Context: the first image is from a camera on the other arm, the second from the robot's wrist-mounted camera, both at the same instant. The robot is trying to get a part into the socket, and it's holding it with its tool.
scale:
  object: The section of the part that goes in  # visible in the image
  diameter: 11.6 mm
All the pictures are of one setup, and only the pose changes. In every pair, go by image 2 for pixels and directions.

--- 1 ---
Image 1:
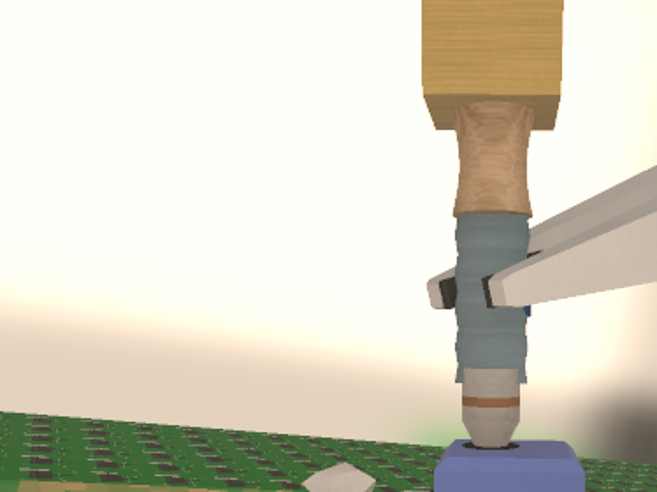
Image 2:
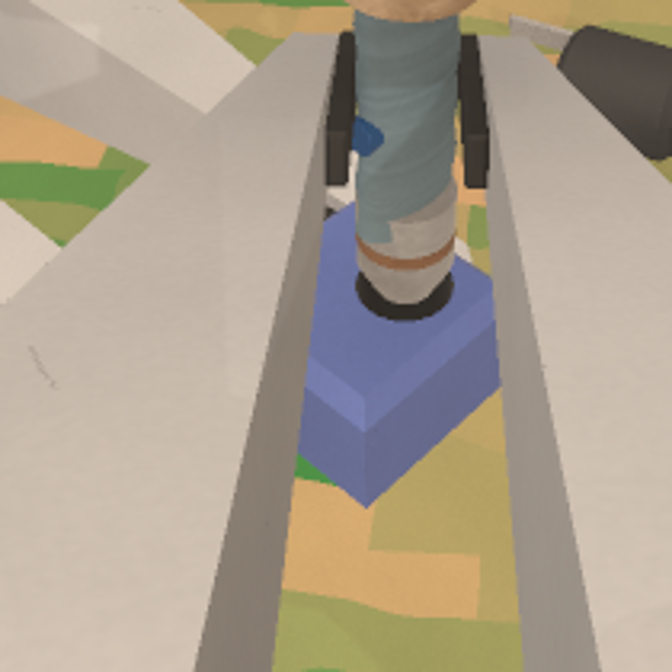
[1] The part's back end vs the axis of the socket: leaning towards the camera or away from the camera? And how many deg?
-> 0.0°
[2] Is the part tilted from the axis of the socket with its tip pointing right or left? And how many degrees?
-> Left, 0.4°
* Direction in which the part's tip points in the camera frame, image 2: [-0.01, 0.81, 0.59]

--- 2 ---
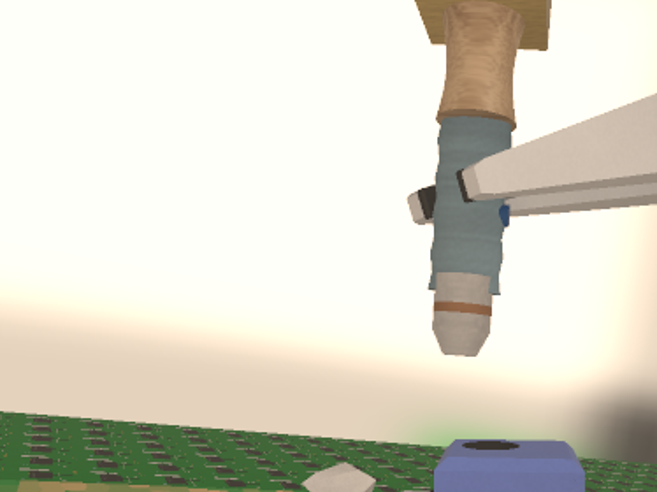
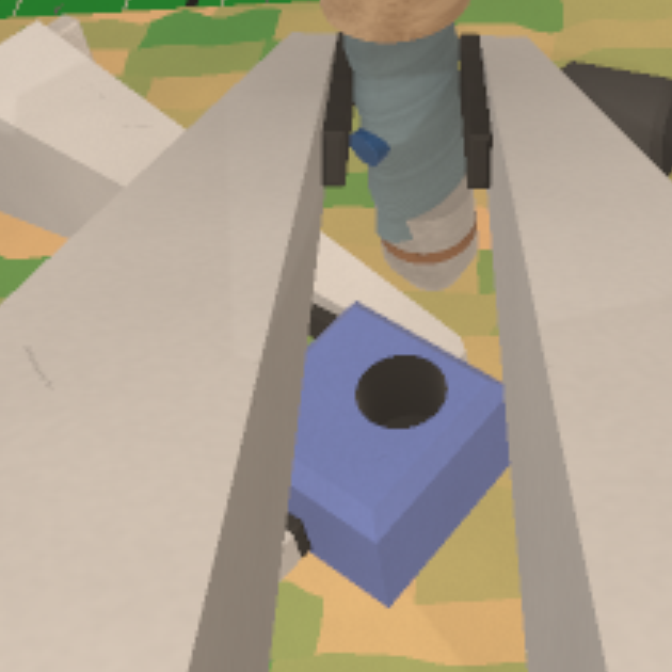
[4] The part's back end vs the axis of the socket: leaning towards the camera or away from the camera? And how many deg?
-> Towards, 4.9°
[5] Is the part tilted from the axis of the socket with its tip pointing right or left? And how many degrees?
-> Right, 0.5°
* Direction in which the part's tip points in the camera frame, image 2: [0.10, 0.74, 0.66]
